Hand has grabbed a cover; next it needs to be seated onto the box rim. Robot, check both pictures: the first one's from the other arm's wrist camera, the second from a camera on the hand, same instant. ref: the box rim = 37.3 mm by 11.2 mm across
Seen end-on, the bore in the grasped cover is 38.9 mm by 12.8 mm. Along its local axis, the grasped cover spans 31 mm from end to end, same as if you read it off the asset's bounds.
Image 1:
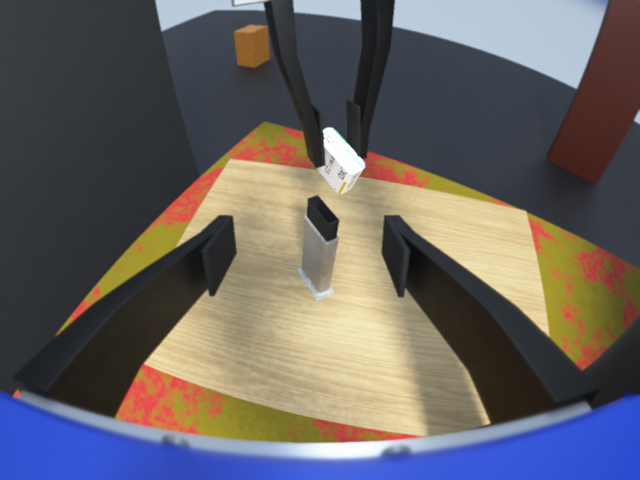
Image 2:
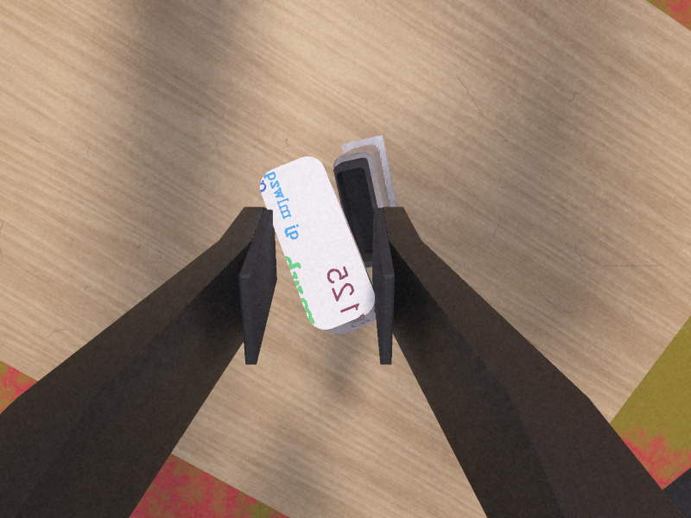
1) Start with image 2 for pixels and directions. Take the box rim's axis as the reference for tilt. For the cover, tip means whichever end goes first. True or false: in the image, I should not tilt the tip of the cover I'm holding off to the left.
False

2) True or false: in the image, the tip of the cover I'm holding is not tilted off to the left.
True

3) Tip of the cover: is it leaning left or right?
Right.

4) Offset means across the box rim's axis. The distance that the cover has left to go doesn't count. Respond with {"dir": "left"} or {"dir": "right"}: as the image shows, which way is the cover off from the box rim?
{"dir": "left"}

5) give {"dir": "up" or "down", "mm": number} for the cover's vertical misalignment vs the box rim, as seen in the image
{"dir": "down", "mm": 8.3}

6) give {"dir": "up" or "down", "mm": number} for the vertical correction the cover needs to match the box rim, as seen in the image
{"dir": "up", "mm": 8.3}

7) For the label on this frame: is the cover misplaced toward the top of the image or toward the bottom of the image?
Bottom

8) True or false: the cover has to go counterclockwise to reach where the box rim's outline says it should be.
False.

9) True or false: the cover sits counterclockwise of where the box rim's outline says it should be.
True.

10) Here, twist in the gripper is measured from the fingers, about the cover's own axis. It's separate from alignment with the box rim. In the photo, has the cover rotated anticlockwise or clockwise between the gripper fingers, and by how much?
It has rotated 21° anticlockwise between the fingers.

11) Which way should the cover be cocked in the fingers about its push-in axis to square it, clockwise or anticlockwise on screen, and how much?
clockwise, 21°

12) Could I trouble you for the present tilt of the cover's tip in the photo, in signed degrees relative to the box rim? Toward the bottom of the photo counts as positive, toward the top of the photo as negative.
+21°

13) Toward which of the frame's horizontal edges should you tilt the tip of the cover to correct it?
Toward the top edge

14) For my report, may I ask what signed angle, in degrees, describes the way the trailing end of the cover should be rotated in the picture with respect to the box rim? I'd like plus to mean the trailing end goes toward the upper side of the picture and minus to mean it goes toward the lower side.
-21°
